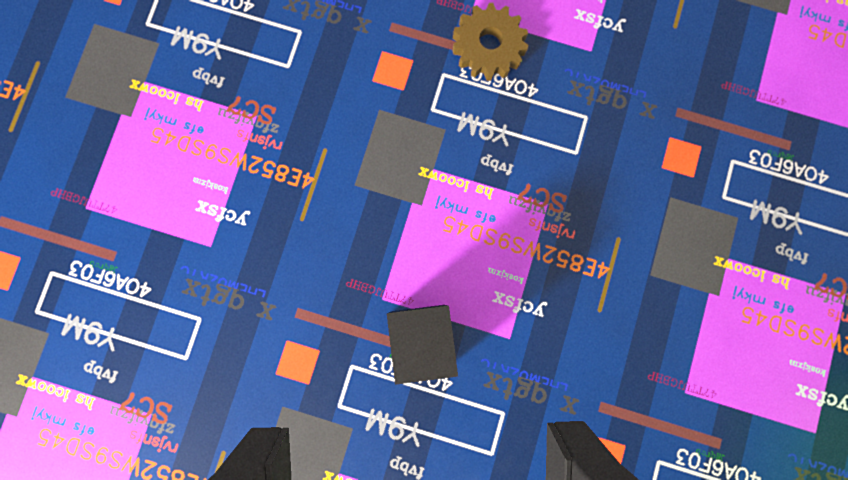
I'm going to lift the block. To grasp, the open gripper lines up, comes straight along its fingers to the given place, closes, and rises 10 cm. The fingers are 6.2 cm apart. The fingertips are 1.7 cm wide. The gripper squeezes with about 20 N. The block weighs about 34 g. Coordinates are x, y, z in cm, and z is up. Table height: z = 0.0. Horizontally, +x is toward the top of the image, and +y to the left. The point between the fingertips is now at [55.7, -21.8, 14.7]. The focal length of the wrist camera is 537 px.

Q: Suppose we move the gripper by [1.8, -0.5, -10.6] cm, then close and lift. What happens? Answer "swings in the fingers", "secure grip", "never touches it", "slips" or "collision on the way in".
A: secure grip

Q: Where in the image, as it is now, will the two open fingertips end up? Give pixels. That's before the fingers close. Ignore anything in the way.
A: [359, 346] and [499, 344]

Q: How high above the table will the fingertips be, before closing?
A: 4.1 cm

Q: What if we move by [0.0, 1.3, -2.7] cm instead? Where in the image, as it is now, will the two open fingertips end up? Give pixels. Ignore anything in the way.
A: [268, 433] and [480, 429]

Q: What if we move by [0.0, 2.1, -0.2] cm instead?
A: [208, 458] and [460, 453]

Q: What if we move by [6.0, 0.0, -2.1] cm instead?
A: [313, 228] and [523, 225]

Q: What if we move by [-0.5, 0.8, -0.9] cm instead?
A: [266, 469] and [506, 464]

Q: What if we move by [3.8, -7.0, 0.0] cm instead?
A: [571, 301] and [815, 297]
